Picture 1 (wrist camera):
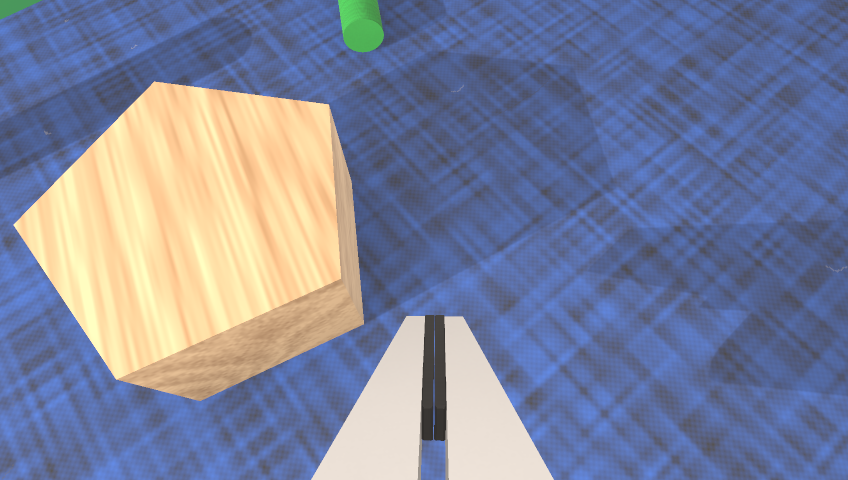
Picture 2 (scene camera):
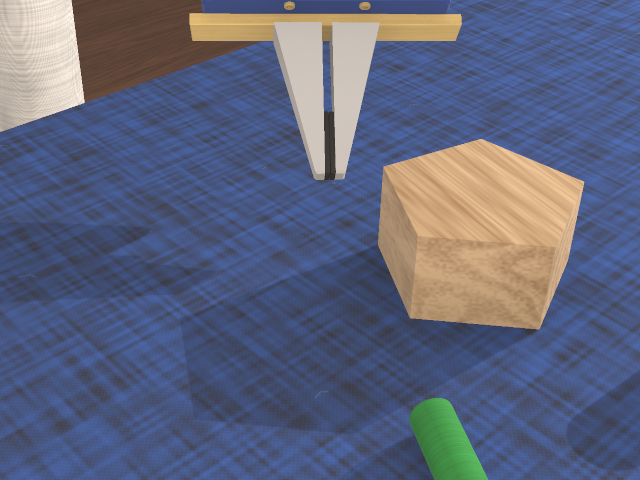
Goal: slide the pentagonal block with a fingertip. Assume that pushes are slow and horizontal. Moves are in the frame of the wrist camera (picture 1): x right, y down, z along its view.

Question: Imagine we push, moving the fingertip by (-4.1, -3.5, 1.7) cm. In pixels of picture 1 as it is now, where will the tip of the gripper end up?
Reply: (289, 195)

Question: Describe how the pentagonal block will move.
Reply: It slides, and turns counterclockwise by about 15° (seen from above).
